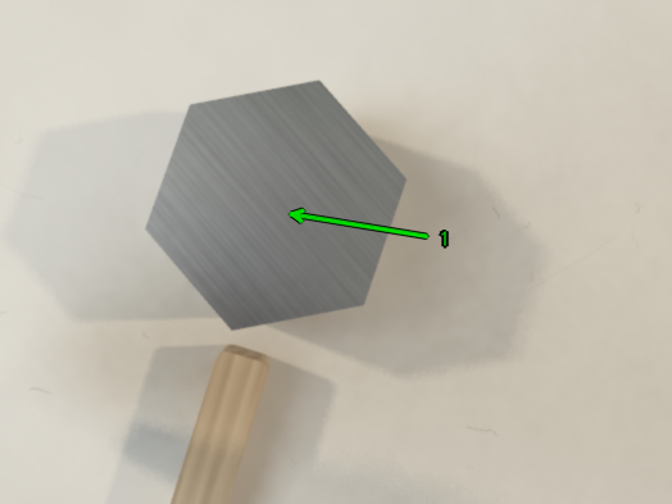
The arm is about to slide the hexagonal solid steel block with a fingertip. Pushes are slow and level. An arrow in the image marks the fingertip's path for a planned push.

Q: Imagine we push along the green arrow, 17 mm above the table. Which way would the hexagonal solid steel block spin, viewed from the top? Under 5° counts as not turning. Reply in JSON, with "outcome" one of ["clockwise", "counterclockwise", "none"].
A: {"outcome": "none"}
